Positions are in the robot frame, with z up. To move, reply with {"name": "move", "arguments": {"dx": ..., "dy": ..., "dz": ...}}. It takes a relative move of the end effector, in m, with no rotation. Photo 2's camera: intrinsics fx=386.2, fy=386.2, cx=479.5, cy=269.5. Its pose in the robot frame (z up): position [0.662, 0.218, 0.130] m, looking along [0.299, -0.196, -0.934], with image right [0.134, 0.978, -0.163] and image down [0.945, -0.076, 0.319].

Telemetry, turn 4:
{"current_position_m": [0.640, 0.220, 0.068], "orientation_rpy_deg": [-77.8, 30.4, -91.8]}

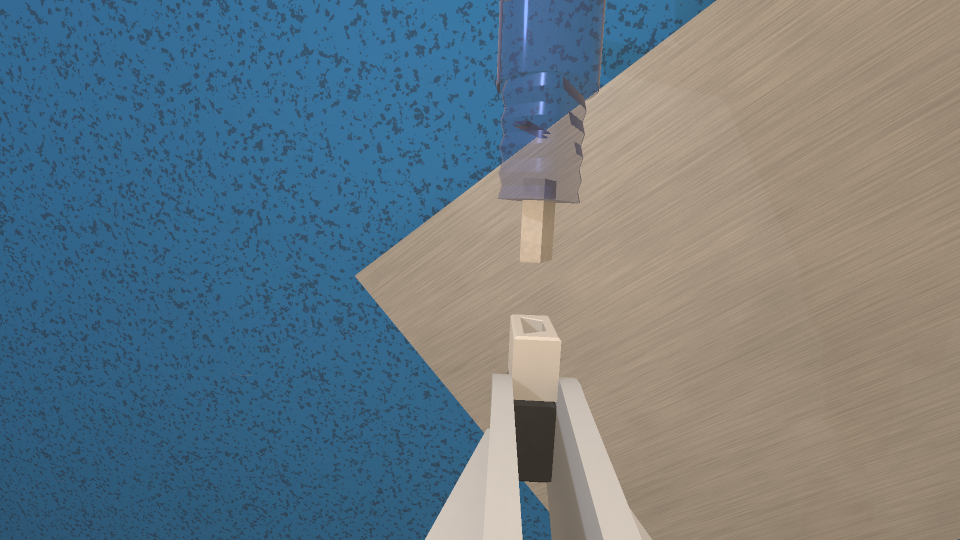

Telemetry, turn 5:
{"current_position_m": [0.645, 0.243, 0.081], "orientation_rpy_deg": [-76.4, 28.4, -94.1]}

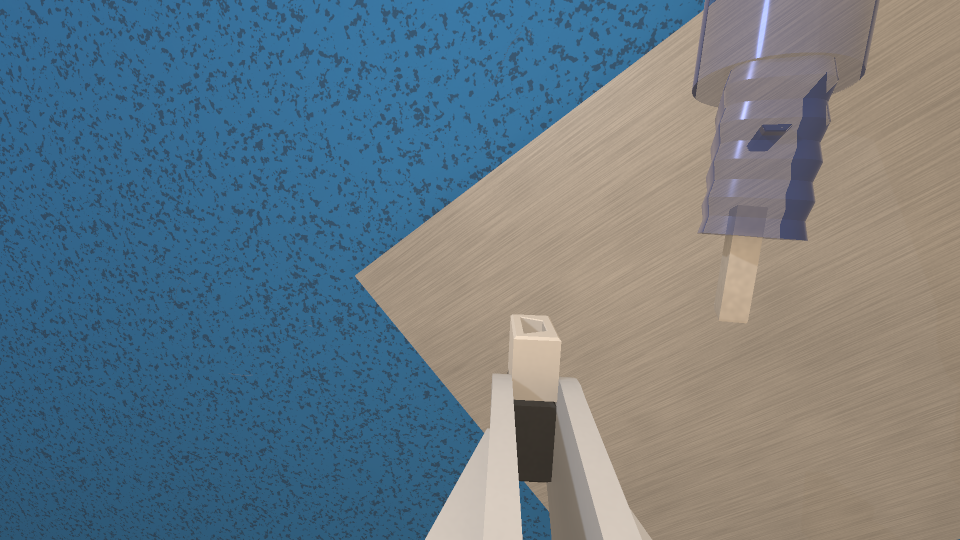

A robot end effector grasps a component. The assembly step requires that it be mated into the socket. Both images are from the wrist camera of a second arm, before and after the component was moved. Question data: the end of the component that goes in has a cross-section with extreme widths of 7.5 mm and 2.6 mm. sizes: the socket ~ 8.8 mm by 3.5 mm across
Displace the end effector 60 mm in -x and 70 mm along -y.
{"name": "move", "arguments": {"dx": -0.060, "dy": -0.070, "dz": 0.000}}
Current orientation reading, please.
[-76.4, 28.4, -94.1]
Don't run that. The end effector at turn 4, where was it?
[0.640, 0.220, 0.068]
